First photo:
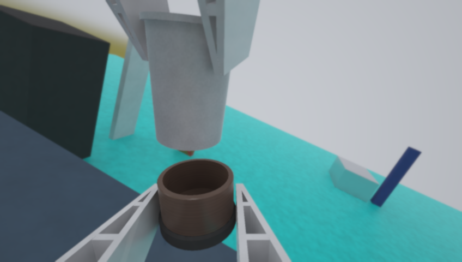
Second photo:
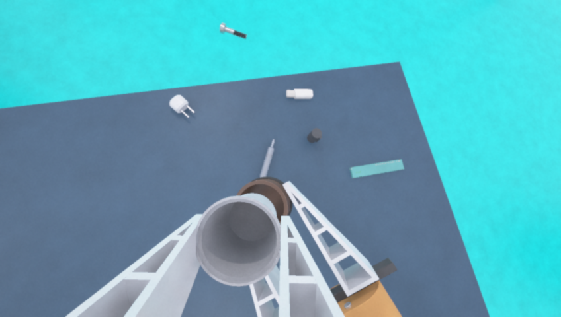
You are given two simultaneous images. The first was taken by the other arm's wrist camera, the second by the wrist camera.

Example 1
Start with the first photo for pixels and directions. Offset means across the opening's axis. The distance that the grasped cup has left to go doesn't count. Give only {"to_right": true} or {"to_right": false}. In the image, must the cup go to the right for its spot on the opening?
{"to_right": true}
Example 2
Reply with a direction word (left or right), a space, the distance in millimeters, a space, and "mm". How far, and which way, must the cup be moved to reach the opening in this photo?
right 1.9 mm
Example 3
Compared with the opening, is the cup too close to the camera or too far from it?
Too close
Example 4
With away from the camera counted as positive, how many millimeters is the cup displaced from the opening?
-1.4 mm
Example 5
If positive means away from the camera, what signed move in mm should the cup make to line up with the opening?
+1.4 mm
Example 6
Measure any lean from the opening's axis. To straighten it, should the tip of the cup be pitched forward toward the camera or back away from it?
The tip should be pitched forward toward the camera.
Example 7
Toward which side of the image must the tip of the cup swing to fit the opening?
Right
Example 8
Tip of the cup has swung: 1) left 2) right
1
